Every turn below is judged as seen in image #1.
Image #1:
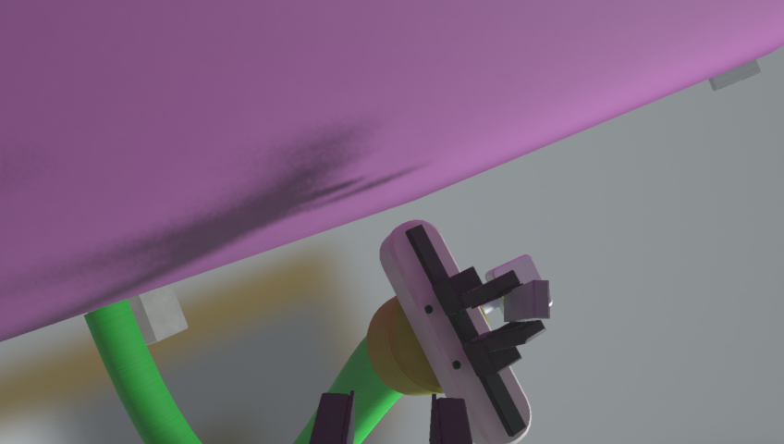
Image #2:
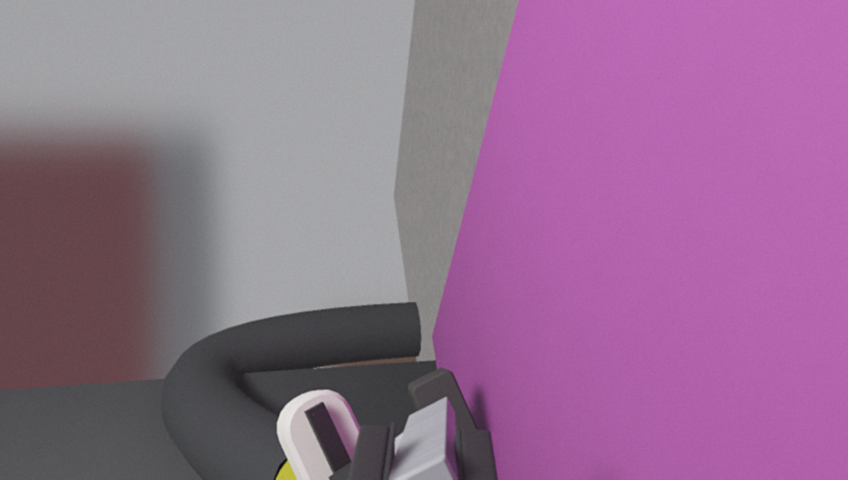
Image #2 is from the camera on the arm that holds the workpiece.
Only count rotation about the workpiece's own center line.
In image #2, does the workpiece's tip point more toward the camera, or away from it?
Away

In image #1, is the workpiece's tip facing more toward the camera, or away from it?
Toward

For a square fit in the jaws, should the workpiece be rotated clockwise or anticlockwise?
Anticlockwise
